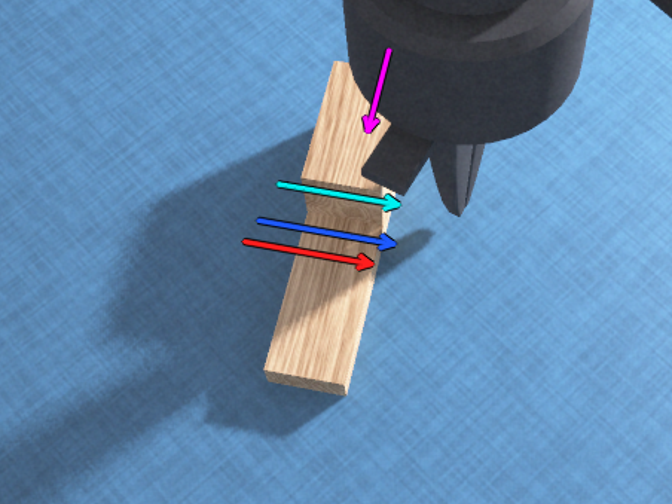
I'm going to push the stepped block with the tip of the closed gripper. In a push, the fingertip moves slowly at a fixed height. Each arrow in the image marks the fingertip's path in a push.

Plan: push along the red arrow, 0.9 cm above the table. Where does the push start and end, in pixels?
From (244, 241) to (371, 263)

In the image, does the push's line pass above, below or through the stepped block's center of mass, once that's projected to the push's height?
Below it

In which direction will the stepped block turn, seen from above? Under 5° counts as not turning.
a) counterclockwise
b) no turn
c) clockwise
a
